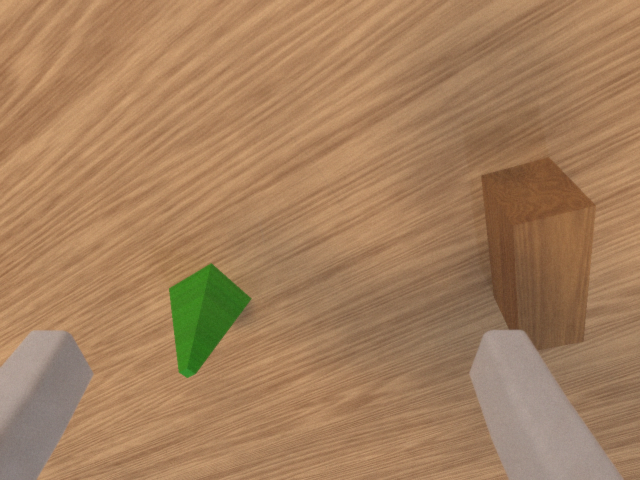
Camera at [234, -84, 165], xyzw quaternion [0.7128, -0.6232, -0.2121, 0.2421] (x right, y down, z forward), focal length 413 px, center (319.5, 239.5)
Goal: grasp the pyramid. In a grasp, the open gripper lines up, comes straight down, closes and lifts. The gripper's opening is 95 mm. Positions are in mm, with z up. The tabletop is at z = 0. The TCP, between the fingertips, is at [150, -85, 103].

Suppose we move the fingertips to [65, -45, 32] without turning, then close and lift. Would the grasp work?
Yes.

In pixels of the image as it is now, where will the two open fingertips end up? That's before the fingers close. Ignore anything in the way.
[100, 334] and [292, 334]

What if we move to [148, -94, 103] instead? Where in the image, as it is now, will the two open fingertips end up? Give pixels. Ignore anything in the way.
[120, 362] and [506, 362]

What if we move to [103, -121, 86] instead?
[239, 406] and [511, 406]

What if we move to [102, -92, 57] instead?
[177, 335] and [413, 335]

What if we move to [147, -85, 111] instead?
[70, 393] and [481, 393]

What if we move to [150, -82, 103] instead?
[71, 354] and [464, 353]

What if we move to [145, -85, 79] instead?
[123, 299] and [445, 299]

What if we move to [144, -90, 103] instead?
[106, 372] and [484, 371]
